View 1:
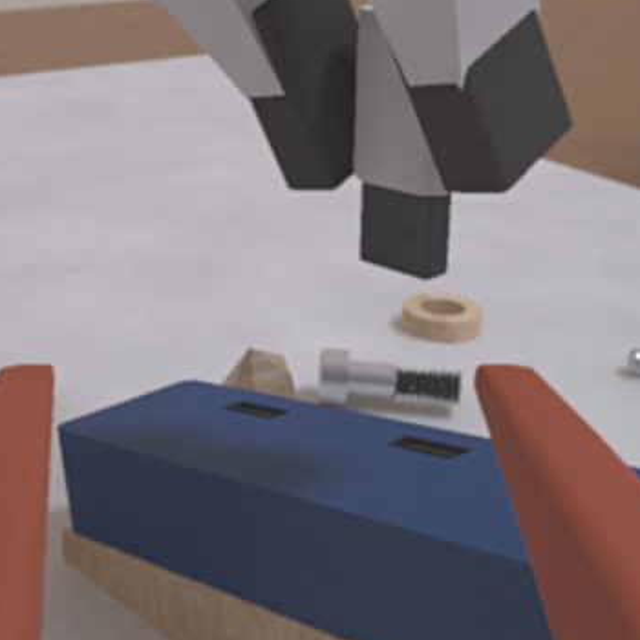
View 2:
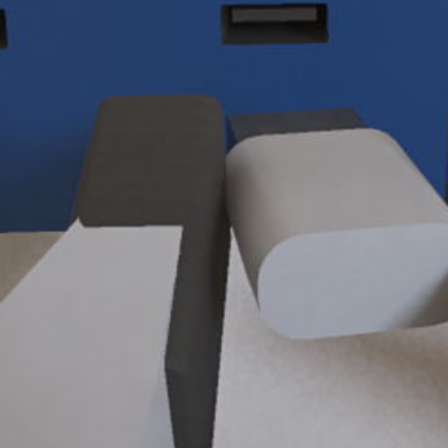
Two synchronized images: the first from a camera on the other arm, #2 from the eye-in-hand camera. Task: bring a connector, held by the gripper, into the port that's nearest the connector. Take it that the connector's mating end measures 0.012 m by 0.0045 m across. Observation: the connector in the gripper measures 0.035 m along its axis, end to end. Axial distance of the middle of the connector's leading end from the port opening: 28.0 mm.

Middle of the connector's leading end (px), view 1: x=402, y=267
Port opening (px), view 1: x=428, y=447
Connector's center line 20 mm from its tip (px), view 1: x=408, y=124
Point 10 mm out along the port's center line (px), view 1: x=421, y=381
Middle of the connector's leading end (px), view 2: x=290, y=133
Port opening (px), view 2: x=274, y=23
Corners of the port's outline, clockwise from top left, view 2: x=219, y=4, x=327, y=2, x=328, y=43, x=221, y=45
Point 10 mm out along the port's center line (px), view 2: x=270, y=42
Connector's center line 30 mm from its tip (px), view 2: x=355, y=253
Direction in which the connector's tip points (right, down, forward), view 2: [-0.24, -0.21, 0.95]
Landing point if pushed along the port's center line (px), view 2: x=298, y=64
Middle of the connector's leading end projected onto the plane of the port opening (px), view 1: x=421, y=460

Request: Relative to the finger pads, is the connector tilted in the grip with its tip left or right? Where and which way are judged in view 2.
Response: Left

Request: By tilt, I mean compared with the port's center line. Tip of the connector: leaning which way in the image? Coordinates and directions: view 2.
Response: Left

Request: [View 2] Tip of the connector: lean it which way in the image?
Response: Right

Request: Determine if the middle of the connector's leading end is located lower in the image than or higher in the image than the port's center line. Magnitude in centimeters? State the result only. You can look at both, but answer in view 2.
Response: Lower, 0.48 cm

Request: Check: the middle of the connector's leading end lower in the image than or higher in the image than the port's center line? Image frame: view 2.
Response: Lower
